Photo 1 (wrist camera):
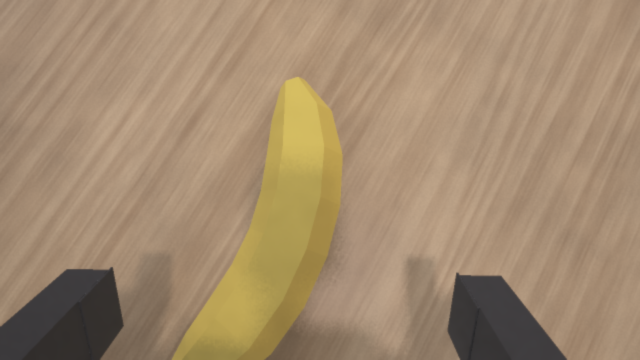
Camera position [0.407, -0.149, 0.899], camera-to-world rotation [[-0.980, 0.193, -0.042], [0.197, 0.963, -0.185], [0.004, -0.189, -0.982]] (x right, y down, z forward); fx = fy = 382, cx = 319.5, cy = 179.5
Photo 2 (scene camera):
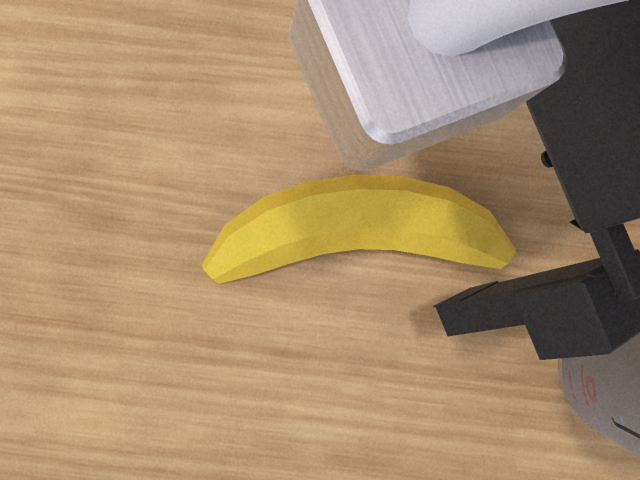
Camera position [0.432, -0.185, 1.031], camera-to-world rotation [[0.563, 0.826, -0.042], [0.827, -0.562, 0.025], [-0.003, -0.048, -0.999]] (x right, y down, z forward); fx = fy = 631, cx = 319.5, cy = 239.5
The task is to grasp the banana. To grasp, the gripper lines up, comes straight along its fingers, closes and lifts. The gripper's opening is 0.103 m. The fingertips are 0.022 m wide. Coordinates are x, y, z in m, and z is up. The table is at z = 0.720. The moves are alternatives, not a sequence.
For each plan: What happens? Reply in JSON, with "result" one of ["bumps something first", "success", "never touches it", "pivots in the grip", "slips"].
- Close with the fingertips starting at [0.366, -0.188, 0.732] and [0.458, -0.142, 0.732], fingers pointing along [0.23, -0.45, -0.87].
{"result": "bumps something first"}
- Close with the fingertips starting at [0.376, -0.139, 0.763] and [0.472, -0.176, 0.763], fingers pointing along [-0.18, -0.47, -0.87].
{"result": "never touches it"}
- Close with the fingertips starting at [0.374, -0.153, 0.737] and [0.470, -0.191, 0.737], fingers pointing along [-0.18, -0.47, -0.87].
{"result": "success"}
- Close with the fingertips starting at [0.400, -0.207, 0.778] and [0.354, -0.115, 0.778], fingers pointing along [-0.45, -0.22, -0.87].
{"result": "never touches it"}
